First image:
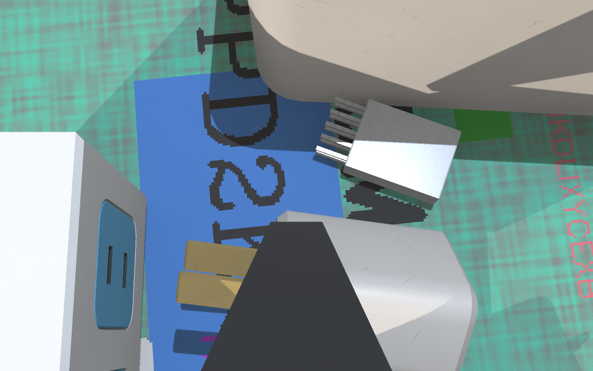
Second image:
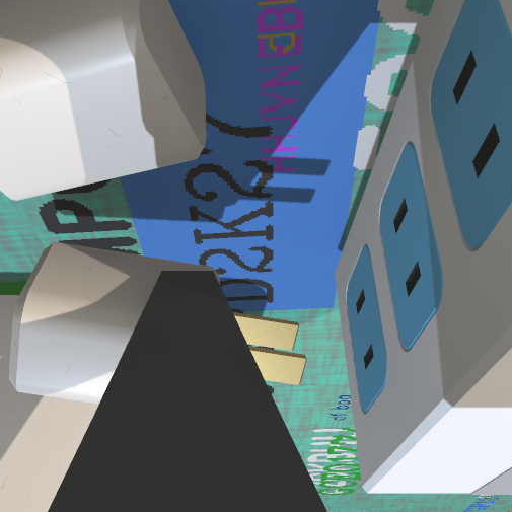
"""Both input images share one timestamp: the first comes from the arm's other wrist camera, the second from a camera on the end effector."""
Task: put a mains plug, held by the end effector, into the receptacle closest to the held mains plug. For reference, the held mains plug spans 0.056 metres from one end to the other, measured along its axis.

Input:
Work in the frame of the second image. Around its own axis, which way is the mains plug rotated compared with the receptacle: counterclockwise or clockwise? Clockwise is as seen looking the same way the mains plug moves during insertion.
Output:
Counterclockwise
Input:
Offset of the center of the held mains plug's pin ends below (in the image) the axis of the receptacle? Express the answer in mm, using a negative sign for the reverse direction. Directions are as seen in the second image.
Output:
5
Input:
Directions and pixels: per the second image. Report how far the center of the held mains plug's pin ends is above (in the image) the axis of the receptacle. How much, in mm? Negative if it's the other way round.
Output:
-5
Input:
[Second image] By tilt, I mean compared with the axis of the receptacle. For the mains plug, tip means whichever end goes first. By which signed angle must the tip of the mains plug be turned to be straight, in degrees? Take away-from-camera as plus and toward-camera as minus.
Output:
-3.4°
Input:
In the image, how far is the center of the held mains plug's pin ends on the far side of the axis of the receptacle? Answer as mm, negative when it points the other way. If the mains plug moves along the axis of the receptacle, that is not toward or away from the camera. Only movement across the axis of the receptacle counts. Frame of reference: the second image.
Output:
-3
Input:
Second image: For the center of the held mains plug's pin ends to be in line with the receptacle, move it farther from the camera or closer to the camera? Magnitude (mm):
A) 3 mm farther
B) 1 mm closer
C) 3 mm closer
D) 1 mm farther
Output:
A
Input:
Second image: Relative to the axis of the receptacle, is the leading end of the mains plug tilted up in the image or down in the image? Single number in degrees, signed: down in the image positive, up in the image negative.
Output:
8.7
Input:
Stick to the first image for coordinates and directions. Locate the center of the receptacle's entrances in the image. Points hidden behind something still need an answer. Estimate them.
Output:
[117, 267]
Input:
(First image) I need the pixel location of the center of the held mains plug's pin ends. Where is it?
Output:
[181, 269]
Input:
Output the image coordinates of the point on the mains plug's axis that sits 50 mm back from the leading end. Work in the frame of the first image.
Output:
[422, 300]
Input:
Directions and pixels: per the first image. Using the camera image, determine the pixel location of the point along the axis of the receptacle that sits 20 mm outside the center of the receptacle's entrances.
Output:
[213, 267]
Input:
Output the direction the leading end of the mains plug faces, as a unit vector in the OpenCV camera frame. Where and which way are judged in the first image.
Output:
[-0.99, -0.14, -0.09]
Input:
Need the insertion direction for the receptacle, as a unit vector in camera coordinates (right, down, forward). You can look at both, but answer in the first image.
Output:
[-1.00, 0.00, 0.00]
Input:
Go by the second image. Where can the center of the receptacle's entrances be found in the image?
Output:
[364, 328]
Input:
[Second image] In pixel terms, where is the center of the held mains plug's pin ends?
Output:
[299, 352]
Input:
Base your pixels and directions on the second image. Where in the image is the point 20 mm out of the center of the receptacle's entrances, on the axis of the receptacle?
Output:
[270, 328]
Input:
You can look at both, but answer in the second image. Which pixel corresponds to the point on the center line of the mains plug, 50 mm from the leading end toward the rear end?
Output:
[59, 315]
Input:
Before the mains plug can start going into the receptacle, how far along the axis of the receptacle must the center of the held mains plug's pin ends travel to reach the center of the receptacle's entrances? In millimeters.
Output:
14 mm
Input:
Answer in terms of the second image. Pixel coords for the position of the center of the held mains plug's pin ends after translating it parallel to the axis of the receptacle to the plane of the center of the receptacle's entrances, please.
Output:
[369, 352]
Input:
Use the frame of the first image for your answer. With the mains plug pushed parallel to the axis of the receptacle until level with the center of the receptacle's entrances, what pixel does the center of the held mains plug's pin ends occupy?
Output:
[110, 269]
